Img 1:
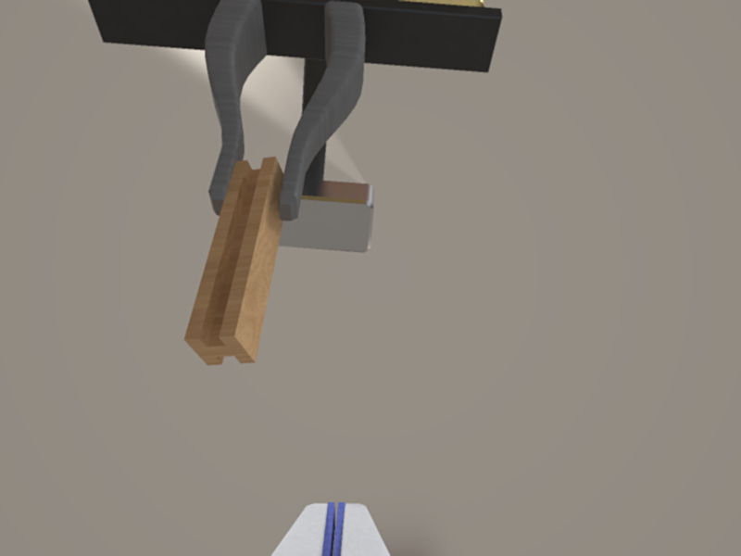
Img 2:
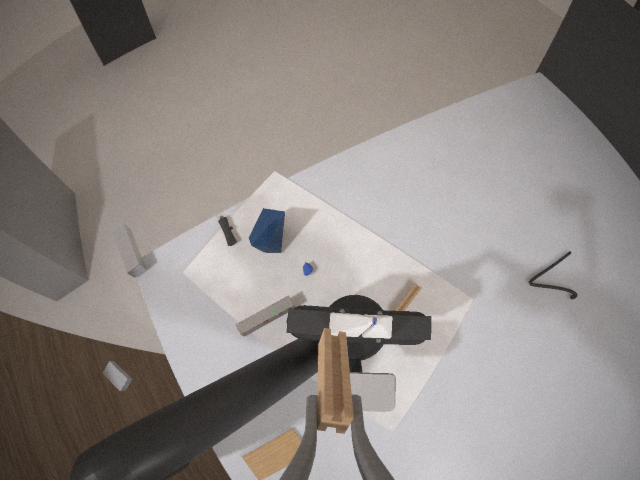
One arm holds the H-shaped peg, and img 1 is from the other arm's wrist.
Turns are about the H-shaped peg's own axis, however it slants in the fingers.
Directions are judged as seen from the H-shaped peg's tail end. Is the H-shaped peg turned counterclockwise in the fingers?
No
